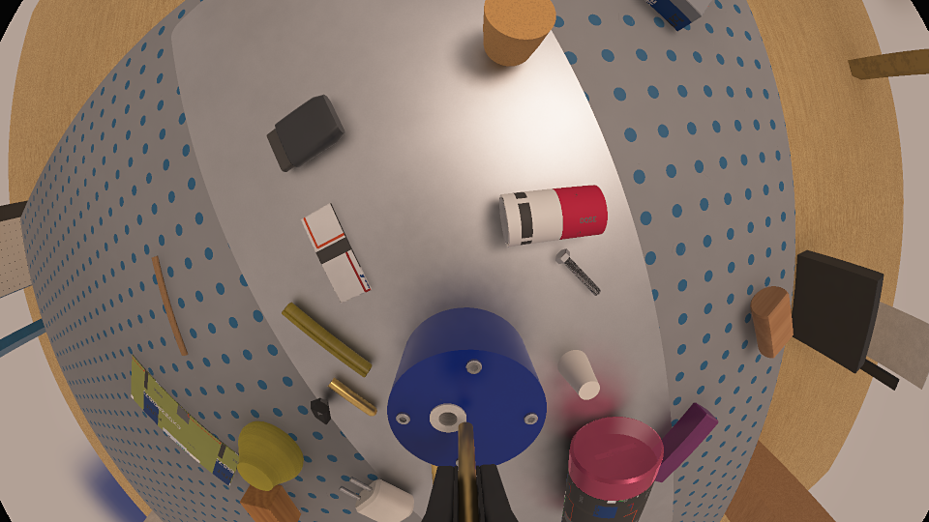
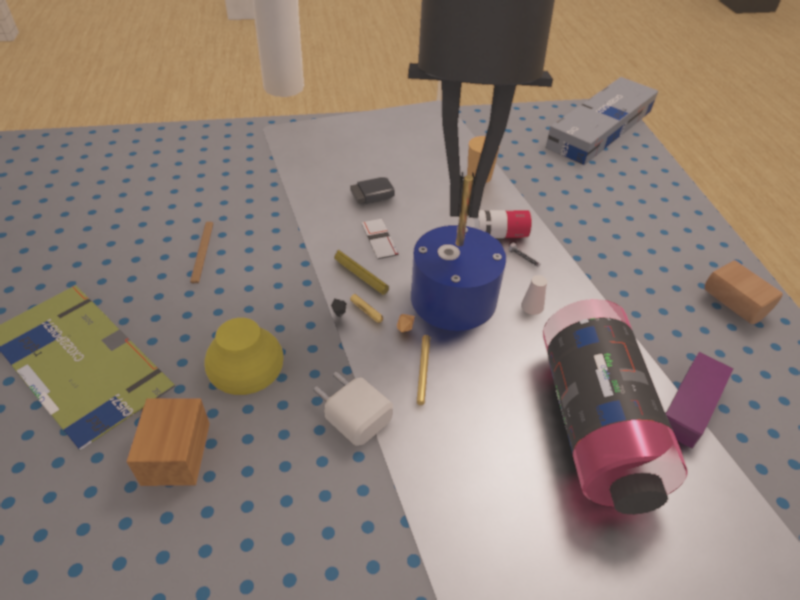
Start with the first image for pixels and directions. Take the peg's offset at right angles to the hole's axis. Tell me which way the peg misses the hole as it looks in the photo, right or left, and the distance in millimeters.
Right, 8.0 millimeters
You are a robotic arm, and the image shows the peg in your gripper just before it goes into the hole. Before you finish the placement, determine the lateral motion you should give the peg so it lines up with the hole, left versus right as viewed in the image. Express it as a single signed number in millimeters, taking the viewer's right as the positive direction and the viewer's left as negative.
-8.0 mm
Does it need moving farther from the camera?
Yes.
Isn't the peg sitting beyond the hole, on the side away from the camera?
No
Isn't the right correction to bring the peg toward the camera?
No
